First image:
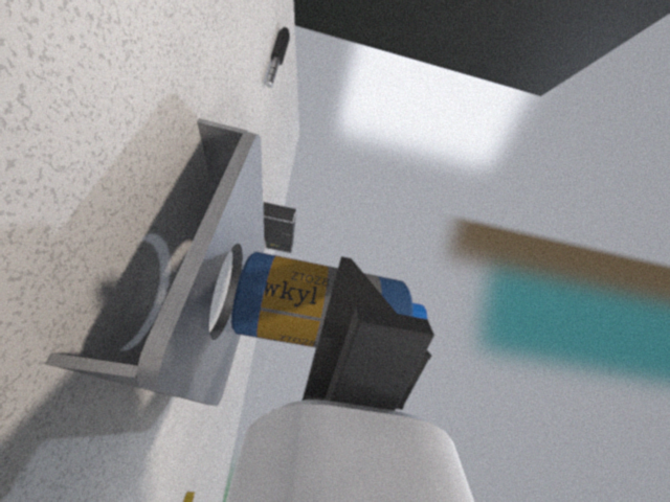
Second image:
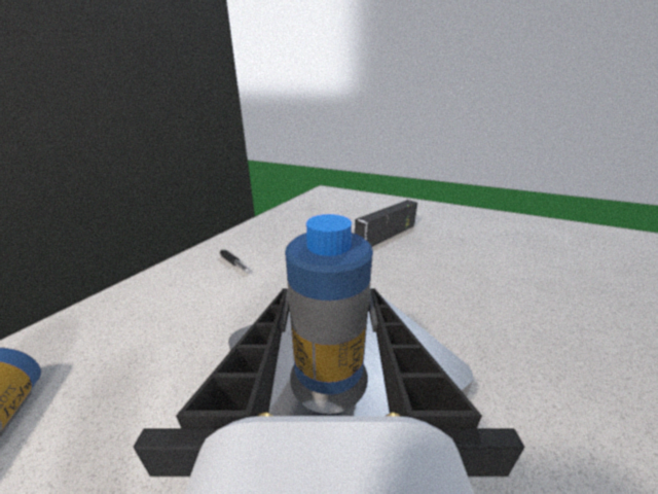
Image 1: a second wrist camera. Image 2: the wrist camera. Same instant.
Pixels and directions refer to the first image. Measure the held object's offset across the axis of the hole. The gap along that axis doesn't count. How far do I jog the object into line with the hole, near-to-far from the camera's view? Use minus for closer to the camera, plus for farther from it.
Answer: -1.2 mm

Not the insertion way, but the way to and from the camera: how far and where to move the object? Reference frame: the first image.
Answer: 1.2 mm closer to the camera
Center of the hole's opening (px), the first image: x=228, y=290
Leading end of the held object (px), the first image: x=243, y=291
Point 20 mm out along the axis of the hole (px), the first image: x=267, y=297
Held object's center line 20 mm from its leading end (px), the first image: x=282, y=298
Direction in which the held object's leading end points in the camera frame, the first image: [-0.97, -0.20, -0.10]
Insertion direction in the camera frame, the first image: [-0.97, -0.20, -0.10]
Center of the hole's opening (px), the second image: x=329, y=375
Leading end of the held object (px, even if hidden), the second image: x=328, y=364
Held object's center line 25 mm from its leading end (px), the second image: x=328, y=335
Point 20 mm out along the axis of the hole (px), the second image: x=329, y=352
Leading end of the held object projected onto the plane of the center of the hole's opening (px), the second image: x=328, y=372
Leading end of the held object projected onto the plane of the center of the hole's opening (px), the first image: x=229, y=288
